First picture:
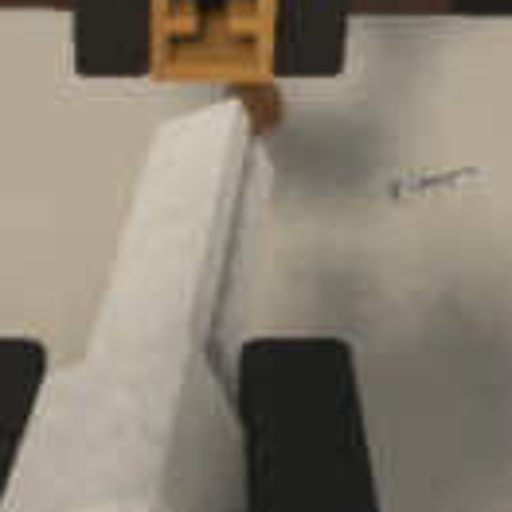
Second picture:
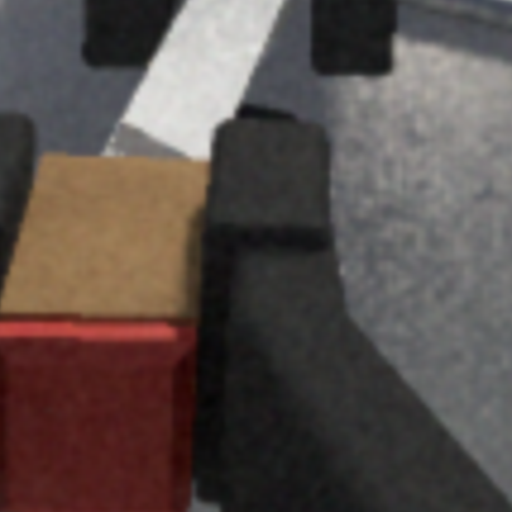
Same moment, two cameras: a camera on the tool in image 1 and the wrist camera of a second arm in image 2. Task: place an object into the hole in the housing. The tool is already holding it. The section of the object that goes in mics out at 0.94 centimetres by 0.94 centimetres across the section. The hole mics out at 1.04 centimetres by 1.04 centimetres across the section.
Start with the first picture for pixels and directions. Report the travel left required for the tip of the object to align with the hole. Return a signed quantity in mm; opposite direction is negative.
-0.6

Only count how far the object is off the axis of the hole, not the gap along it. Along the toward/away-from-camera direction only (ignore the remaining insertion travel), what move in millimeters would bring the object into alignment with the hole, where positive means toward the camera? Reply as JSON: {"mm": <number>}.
{"mm": 4.2}

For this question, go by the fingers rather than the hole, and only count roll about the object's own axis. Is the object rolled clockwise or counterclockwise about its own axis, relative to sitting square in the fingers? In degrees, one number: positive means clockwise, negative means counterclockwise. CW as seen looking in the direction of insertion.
-26

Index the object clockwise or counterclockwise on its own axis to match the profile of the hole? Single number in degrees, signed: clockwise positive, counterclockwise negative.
26

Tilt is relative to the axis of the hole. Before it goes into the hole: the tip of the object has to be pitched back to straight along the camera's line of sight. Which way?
Toward the lens

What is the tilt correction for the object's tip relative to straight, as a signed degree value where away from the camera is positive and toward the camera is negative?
-4°
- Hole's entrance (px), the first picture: (212, 28)
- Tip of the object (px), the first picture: (216, 145)
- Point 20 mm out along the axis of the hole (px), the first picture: (220, 116)
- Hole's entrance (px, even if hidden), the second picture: (126, 234)
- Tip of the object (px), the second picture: (143, 183)
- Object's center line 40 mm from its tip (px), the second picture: (226, 15)
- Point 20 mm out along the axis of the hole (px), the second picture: (143, 138)
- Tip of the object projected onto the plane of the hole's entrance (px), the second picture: (127, 278)
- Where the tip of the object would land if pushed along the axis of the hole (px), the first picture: (209, 59)

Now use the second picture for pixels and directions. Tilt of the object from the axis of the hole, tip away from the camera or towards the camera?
Away

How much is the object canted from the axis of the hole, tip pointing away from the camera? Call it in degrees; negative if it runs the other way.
4
